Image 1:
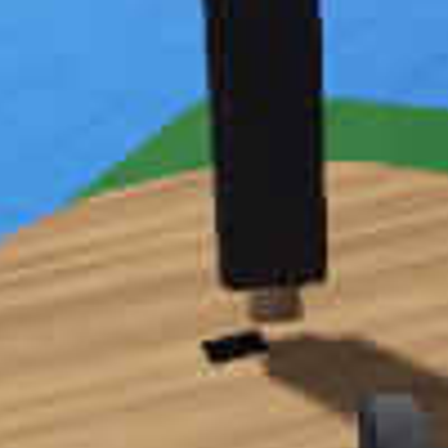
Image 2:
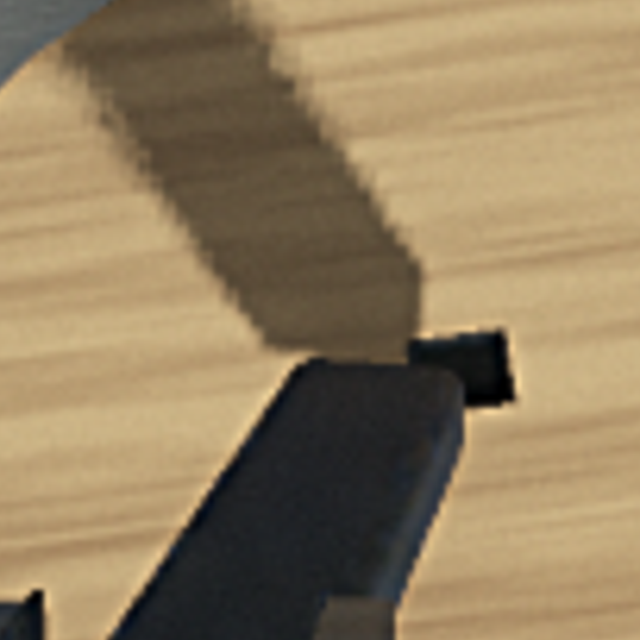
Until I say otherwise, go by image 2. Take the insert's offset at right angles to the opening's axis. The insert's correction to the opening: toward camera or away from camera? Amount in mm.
Toward camera, 2.0 mm.
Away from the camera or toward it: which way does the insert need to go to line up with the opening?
toward
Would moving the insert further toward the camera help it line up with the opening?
Yes
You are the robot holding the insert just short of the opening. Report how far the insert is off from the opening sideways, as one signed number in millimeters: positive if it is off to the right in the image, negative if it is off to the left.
-4.6 mm
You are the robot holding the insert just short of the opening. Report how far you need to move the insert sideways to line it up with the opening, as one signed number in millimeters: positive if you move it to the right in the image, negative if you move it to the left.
+4.6 mm
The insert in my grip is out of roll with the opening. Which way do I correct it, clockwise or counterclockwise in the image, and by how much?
Counterclockwise, by 11.8°.
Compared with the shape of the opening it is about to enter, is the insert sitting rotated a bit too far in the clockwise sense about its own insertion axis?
Yes
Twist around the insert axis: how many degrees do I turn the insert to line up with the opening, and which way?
11.8°, counterclockwise
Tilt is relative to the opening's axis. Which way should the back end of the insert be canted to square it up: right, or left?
It should be canted right.
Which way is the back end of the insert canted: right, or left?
It's canted left.
